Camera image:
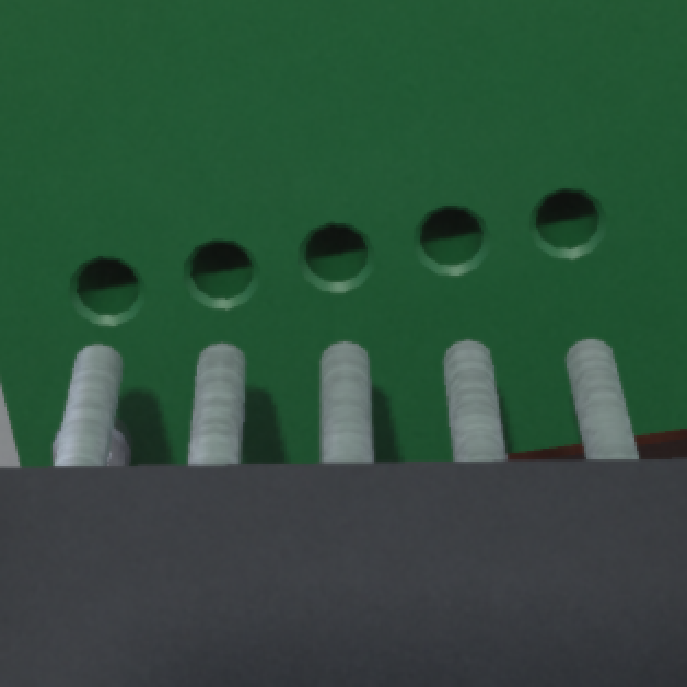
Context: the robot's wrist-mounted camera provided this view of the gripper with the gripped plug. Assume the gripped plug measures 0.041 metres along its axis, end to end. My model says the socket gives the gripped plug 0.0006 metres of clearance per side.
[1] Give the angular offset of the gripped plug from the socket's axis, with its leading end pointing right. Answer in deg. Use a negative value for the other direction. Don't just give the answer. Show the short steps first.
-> Leading end at (345, 361)
20 mm back along its center line: (350, 589)
If it were straight, that would be at (343, 558)
The difference has a component of 7.6 px right
At about 18.31 px/mm, that's 7.6 / 18.31 = 0.4 mm
Its tail end leans asin(0.4 / 20) = 1° that way, so its leading end points left
Final answer: -1
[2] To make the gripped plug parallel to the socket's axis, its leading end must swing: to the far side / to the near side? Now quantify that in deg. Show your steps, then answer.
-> If it were straight, the gripped plug would be seen about 31° from end-on
It's seen about 37° from end-on
Its tail end leans 37 - 31 = 6° to the far side, so its leading end points to the near side
Final answer: 6° to the far side
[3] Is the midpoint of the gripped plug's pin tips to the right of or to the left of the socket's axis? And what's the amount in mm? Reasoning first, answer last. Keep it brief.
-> Leading end at (345, 361), socket at (336, 257)
Gap along the axis ≈ 7.2 mm
Pushed straight in, it lands at (345, 306)
Its miss has a component of 9.8 px right
Scale that way ≈ 14.54 px/mm
Offset = 9.8 / 14.54 = 0.7 mm
Final answer: 0.7 mm right
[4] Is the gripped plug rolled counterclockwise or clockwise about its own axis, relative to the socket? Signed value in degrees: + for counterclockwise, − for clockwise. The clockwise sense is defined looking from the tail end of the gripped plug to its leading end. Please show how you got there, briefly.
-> Across its leading end, its midline runs from (75, 364) to (612, 358)
Matched to the socket, that would run from (81, 400) to (611, 323)
So it's rolled about 9° clockwise
Final answer: -9
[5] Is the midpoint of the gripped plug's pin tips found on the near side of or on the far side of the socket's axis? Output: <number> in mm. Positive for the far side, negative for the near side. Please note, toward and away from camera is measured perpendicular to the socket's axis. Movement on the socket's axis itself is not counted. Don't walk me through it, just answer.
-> +3.7
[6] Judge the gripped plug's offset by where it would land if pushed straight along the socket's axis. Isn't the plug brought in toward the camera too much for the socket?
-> No
